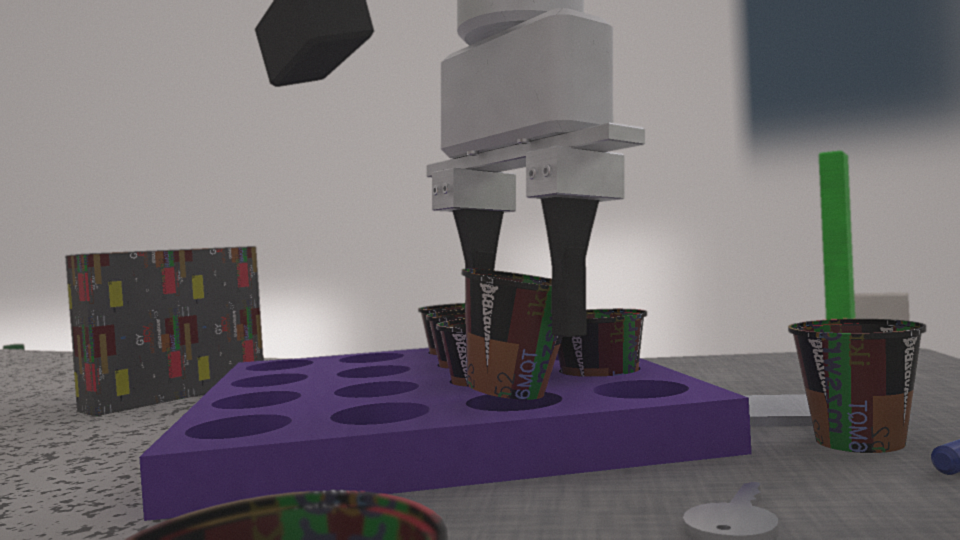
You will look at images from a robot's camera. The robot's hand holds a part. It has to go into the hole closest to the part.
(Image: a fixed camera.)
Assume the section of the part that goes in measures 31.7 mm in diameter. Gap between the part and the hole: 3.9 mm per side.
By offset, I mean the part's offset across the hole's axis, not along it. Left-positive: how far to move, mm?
-3 mm

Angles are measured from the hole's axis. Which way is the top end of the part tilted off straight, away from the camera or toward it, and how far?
Toward the camera, 2 degrees

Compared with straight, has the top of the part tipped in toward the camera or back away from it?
It has tipped 2 degrees in toward the camera.

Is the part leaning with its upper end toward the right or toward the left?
Its upper end is leaning toward the right.

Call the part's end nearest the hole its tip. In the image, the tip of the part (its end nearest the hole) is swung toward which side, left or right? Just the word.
left

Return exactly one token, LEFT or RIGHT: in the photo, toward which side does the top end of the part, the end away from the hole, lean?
RIGHT
